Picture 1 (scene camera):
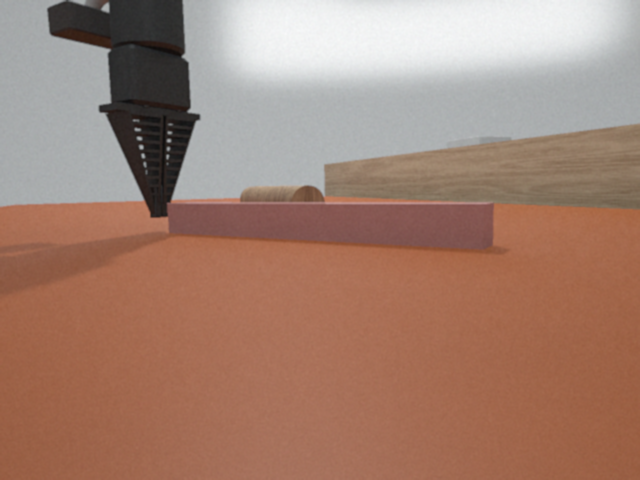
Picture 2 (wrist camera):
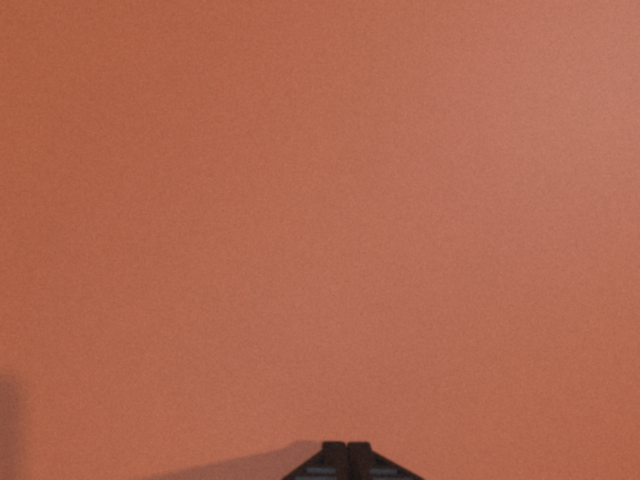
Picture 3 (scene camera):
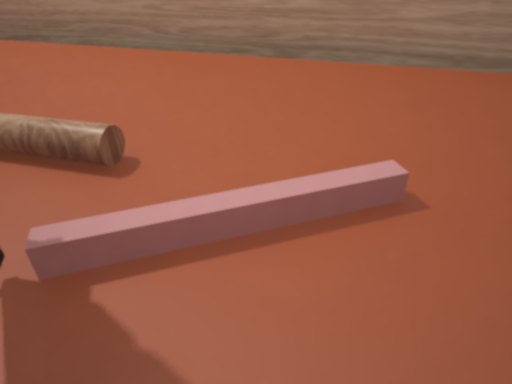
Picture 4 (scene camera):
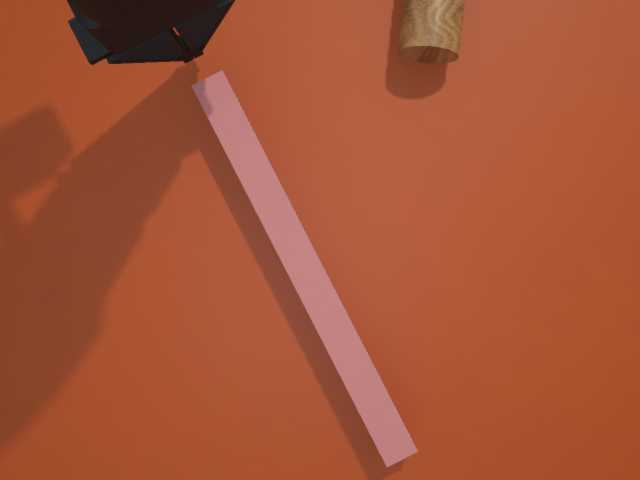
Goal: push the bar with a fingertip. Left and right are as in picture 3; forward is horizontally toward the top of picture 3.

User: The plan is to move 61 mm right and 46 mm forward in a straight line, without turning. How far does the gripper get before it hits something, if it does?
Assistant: About 18 mm
